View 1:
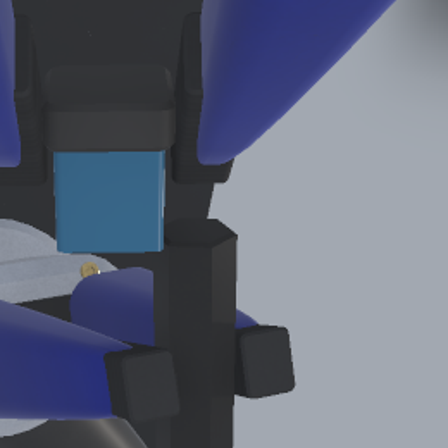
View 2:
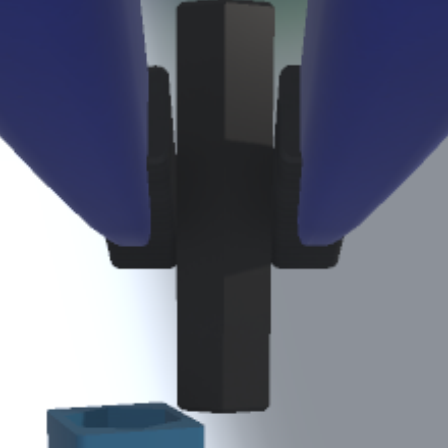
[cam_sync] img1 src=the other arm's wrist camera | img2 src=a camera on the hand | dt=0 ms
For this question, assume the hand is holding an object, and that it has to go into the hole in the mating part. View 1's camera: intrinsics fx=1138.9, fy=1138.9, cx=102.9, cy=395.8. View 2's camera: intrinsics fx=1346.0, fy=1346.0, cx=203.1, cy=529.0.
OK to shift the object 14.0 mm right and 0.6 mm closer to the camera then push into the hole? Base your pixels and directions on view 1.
Not yet. That move goes the wrong way. Swing the object's tail end 3 degrees farther from the camera, pivoting on its tip. Turn it 20 degrees counterclockwise, as seen from its tail end. Move the object 14.0 mm left and 0.6 mm closer to the camera. Then slide it straight in.
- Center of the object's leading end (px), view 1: [194, 229]
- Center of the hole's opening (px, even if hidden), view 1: [109, 228]
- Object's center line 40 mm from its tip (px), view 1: [194, 437]
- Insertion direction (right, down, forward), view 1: [-0.01, -0.85, -0.53]
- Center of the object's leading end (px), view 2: [223, 407]
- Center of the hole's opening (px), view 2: [123, 417]
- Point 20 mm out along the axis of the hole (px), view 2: [119, 263]
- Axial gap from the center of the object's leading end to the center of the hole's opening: 0.5 mm
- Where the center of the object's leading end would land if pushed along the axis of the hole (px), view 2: [223, 410]
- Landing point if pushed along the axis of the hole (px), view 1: [194, 227]

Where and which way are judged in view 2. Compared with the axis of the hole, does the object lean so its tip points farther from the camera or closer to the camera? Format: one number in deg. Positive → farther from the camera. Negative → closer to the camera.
-3

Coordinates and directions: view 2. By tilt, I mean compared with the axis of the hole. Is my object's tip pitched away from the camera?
No.

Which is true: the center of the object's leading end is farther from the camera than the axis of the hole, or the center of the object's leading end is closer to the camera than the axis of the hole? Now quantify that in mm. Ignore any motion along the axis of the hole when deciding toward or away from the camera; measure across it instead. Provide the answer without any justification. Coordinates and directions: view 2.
Farther, 4.1 mm

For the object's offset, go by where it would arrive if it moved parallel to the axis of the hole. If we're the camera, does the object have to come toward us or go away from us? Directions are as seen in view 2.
toward us

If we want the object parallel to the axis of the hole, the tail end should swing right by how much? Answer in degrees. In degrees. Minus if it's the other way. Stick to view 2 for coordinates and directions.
-1
